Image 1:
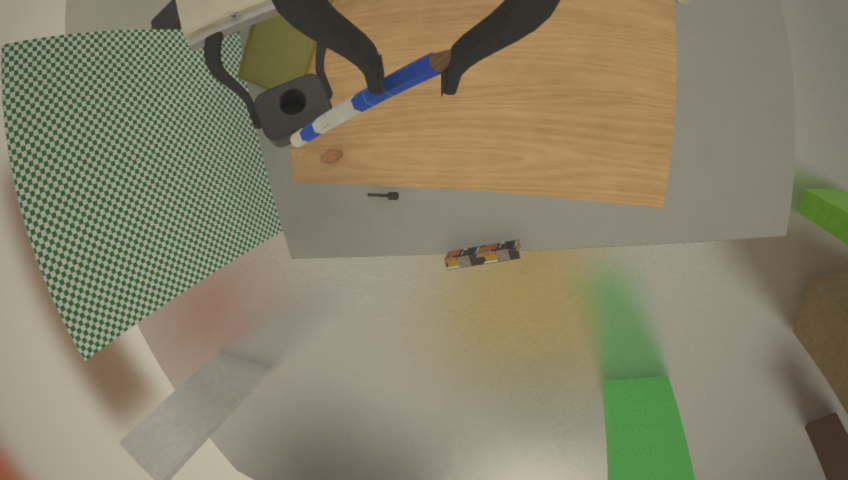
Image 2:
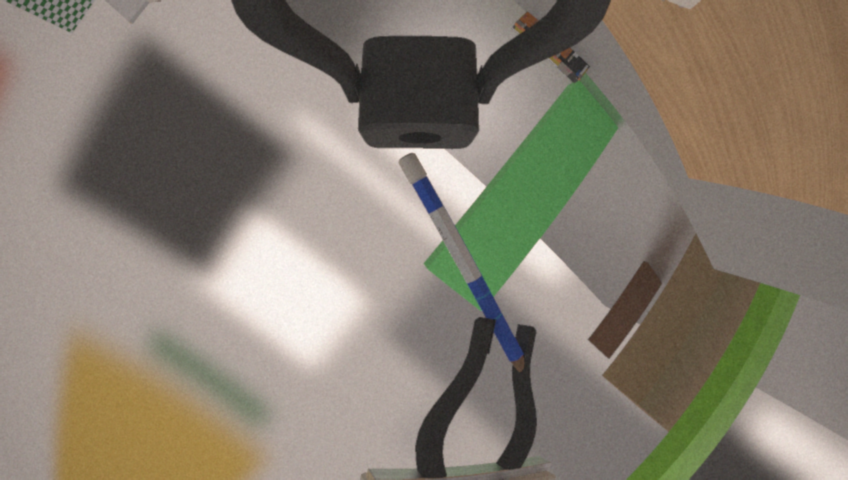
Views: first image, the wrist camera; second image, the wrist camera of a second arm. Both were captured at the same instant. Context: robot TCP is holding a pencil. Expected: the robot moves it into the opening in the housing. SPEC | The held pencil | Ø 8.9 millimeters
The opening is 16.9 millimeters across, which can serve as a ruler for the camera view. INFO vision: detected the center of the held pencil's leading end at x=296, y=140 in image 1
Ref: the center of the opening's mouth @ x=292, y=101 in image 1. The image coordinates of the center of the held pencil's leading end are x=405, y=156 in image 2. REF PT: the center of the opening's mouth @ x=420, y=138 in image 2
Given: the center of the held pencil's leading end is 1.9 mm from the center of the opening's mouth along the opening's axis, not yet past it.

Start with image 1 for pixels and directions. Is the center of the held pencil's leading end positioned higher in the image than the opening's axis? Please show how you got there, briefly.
Leading end at x=296, y=140, opening at x=292, y=101
Gap along the axis ≈ 1.9 mm
Pushed straight in, it lands at x=296, y=141
Its miss has a component of 39.7 px down in the image
Scale that way ≈ 1.61 px/mm
Offset = 39.7 / 1.61 = 24.7 mm
So: No

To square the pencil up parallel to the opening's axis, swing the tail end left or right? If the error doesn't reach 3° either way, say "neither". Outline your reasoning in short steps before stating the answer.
Leading end at x=296, y=140
50 mm back along its center line: x=341, y=112
If it were straight, that would be at x=290, y=125
The difference has a component of 50.7 px right
At about 2.13 px/mm, that's 50.7 / 2.13 = 23.8 mm
Its tail end leans asin(23.8 / 50) = 28° that way, so its leading end points left
So: Left

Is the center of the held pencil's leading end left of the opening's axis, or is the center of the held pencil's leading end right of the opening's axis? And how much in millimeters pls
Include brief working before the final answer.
Leading end at x=296, y=140, opening at x=292, y=101
Gap along the axis ≈ 1.9 mm
Pushed straight in, it lands at x=296, y=141
Its miss has a component of 5.3 px right
Scale that way ≈ 1.63 px/mm
Offset = 5.3 / 1.63 = 3.3 mm
So: Right, 3.3 mm

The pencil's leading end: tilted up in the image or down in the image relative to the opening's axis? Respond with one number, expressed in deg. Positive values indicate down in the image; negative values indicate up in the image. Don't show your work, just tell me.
8
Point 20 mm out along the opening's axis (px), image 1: x=290, y=92
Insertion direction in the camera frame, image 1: [-0.31, -0.14, 0.94]
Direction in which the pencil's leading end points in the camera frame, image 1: [-0.72, 0.04, 0.69]
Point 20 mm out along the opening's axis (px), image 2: x=419, y=189
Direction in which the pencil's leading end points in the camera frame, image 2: [-0.49, -0.87, -0.08]
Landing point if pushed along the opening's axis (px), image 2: x=405, y=152
